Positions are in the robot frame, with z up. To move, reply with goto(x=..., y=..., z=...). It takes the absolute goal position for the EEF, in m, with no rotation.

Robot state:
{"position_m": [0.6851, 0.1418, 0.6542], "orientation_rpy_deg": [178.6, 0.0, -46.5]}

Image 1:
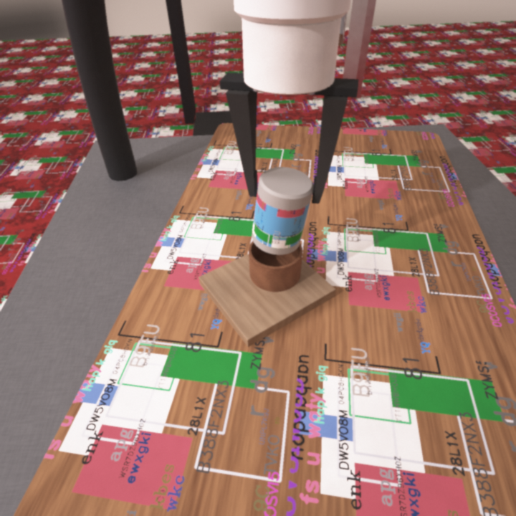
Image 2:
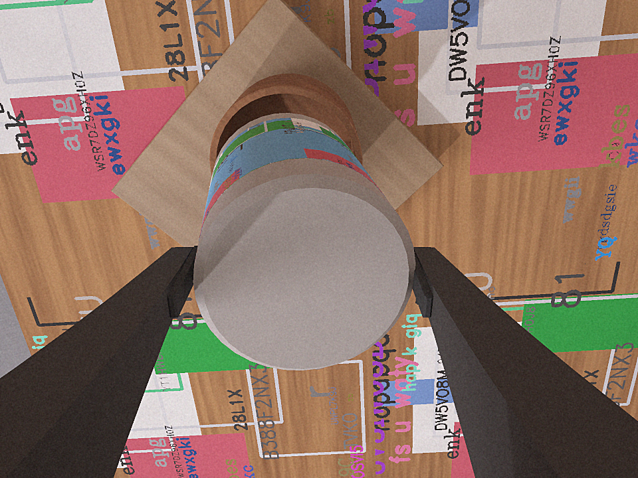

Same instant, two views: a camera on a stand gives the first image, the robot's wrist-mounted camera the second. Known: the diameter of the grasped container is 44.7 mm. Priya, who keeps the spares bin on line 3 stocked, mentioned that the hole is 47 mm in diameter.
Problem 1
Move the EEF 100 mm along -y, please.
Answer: goto(x=0.6851, y=0.0418, z=0.6542)
